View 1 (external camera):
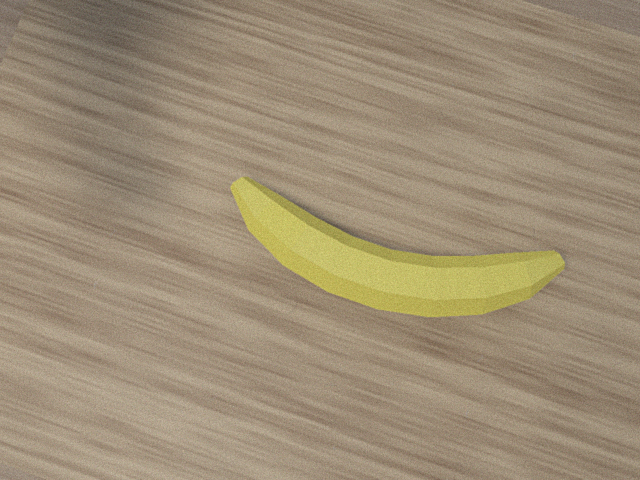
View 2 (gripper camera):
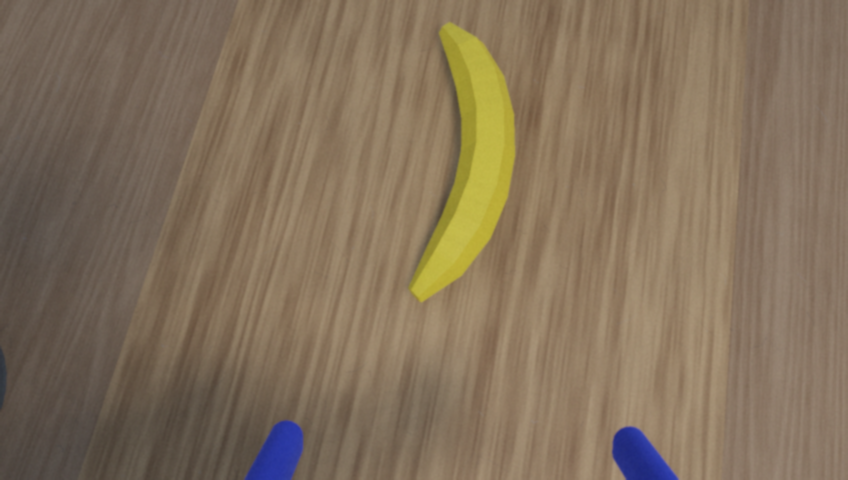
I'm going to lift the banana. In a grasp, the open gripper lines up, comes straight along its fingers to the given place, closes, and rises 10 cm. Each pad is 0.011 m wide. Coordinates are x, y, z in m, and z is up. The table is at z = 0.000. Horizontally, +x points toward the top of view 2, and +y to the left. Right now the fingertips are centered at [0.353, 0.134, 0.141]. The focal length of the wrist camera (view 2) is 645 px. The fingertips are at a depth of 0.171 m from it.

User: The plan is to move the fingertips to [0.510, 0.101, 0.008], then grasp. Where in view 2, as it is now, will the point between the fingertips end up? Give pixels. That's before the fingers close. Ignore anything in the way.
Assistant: [500, 133]

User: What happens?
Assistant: It's held firmly, and lifts cleanly.

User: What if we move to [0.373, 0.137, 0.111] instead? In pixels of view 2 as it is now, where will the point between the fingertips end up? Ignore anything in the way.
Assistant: [441, 375]

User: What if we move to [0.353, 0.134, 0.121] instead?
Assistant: [453, 440]

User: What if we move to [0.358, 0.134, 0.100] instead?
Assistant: [450, 424]

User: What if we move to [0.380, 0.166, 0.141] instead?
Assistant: [341, 337]
